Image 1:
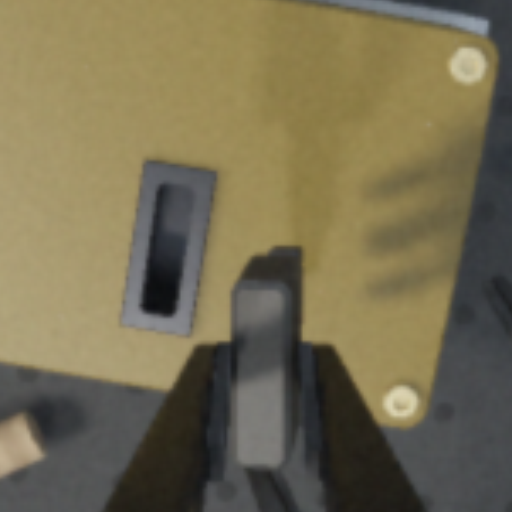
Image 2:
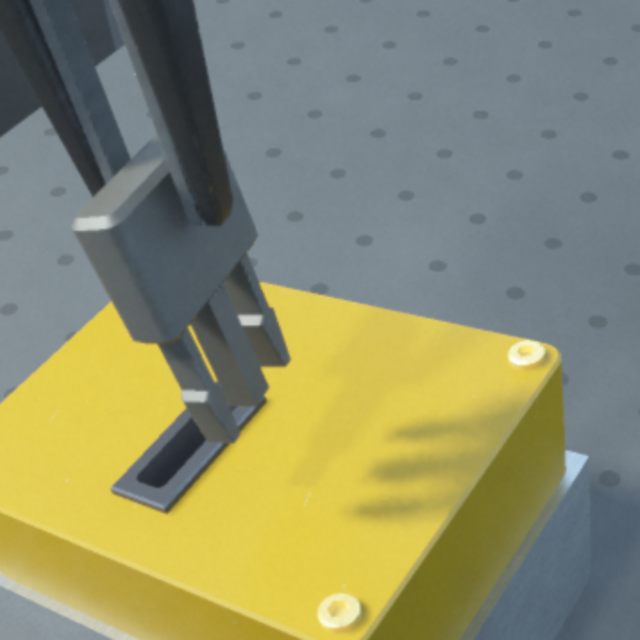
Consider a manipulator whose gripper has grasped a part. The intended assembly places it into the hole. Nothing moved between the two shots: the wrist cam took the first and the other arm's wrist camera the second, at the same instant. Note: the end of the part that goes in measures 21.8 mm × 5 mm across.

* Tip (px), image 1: x=288, y=306
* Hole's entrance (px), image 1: x=167, y=251
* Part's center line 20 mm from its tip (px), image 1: x=274, y=342
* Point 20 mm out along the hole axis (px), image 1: x=157, y=280
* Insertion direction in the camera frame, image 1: [0.00, -0.19, 0.98]
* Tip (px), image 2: x=250, y=399
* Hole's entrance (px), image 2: x=188, y=439
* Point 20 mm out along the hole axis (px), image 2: x=147, y=347
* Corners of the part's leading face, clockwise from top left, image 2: x=265, y=358, x=292, y=358, x=235, y=443, x=206, y=441
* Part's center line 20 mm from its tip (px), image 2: x=197, y=283
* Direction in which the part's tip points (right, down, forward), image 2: [0.29, 0.66, 0.70]
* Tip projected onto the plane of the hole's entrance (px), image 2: x=279, y=477
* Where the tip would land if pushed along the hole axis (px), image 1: x=286, y=279

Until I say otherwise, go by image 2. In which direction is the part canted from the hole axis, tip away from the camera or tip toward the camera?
Toward

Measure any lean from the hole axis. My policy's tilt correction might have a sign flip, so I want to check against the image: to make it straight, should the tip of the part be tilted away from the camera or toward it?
The tip should be tilted away from the camera.

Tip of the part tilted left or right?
Right

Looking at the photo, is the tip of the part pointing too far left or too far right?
It's pointing too far right.

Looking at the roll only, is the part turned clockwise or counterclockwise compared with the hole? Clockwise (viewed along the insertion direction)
Counterclockwise

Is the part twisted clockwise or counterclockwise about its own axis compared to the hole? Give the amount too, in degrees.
Counterclockwise, 10 deg

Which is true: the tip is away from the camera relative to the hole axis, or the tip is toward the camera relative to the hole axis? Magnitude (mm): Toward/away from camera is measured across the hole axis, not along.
Toward, 17.5 mm

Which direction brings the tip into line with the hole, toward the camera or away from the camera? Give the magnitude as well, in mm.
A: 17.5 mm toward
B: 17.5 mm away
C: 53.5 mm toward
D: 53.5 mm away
B

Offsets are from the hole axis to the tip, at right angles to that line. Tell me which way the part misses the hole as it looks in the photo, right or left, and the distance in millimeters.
Right, 11.7 millimeters
